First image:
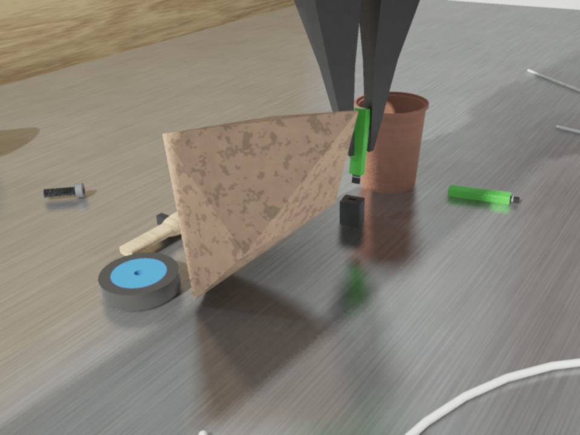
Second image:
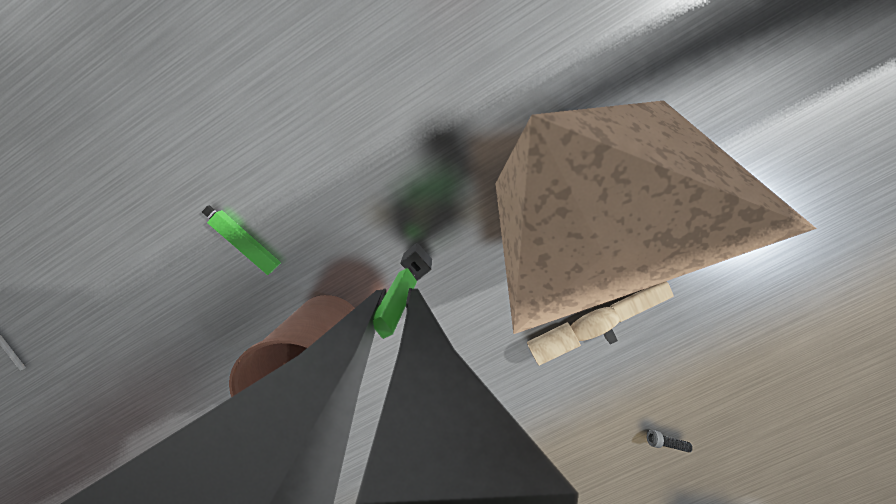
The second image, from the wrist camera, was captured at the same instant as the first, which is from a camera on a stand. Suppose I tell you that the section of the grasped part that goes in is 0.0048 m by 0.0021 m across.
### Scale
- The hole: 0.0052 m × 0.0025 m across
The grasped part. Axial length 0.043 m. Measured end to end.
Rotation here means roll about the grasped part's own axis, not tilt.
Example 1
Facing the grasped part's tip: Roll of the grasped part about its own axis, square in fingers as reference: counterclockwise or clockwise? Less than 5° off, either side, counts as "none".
Clockwise
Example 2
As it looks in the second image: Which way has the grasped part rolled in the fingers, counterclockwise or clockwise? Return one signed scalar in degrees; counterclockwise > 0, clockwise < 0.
31
